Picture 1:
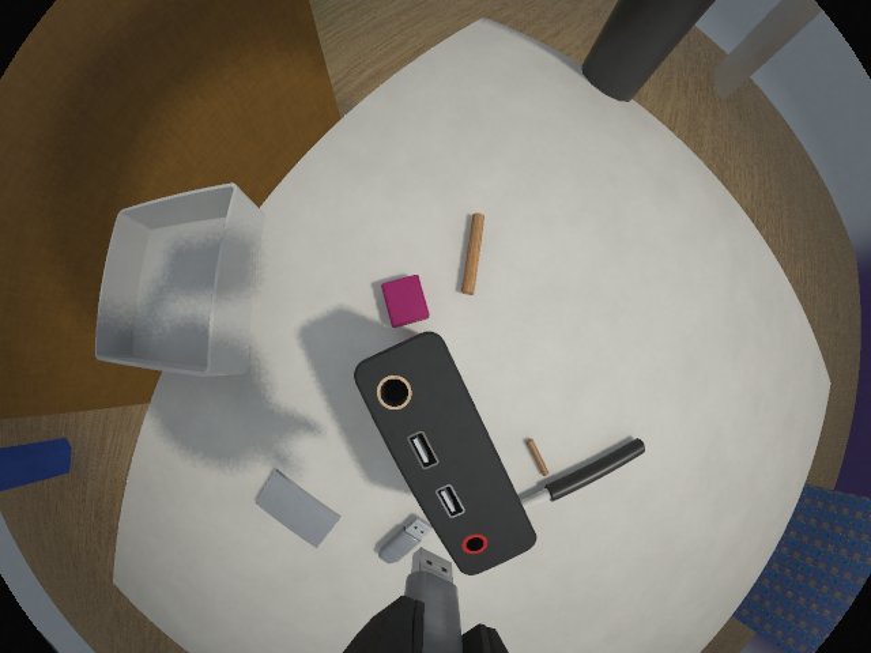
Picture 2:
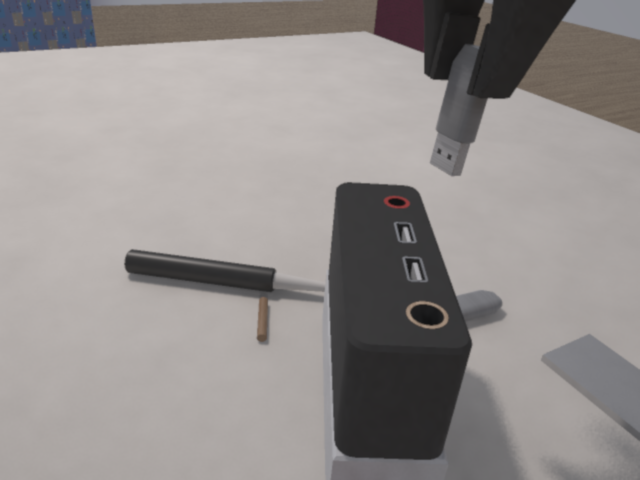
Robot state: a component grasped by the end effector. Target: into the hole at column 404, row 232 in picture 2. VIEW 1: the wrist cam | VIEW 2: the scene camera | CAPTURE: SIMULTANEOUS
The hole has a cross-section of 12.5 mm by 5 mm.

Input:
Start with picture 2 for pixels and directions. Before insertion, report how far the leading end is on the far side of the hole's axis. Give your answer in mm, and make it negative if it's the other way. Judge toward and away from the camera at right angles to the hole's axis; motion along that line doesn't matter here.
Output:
8.4
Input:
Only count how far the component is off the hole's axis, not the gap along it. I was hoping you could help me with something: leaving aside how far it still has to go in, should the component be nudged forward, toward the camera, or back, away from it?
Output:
forward
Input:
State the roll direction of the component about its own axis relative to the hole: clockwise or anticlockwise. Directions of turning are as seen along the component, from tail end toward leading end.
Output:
anticlockwise
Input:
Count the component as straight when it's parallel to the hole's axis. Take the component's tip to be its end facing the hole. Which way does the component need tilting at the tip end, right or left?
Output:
Right
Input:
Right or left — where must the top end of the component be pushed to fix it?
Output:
It must be pushed to the left.
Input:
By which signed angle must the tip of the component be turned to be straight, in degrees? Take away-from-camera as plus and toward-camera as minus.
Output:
+5°
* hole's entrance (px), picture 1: (450, 501)
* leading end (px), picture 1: (432, 558)
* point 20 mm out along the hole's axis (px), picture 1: (457, 528)
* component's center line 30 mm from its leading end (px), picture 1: (431, 632)
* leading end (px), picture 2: (444, 169)
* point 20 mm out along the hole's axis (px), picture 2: (413, 181)
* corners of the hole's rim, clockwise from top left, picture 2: (395, 223), (409, 223), (414, 241), (400, 241)
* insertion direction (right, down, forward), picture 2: [-0.07, 0.85, 0.53]
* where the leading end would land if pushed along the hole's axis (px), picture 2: (433, 225)
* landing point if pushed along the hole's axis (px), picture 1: (429, 524)
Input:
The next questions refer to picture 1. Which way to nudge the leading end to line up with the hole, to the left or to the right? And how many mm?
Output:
right, 9.1 mm
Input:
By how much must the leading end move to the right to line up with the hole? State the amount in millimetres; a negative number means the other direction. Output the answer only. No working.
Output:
9.1
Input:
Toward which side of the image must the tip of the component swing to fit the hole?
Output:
Left
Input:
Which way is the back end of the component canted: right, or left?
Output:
It's canted left.
